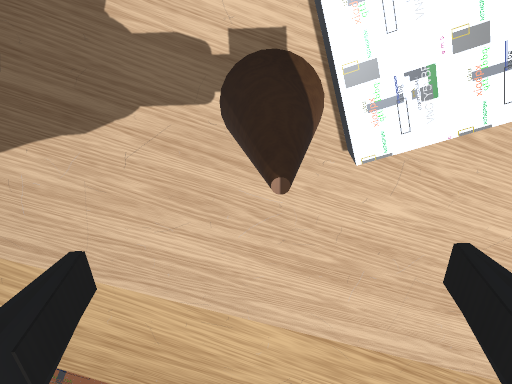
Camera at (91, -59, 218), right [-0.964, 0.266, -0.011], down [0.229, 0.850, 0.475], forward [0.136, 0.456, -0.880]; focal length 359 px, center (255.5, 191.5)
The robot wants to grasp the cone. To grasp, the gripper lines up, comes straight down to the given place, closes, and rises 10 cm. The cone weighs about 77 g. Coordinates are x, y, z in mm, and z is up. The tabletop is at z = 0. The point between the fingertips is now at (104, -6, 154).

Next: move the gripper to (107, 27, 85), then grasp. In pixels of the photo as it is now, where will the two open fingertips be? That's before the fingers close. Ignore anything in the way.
(184, 224) and (368, 220)

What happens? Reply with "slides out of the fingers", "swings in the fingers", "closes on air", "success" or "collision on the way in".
closes on air

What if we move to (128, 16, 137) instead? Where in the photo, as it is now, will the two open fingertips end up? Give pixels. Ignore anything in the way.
(77, 302) and (340, 298)
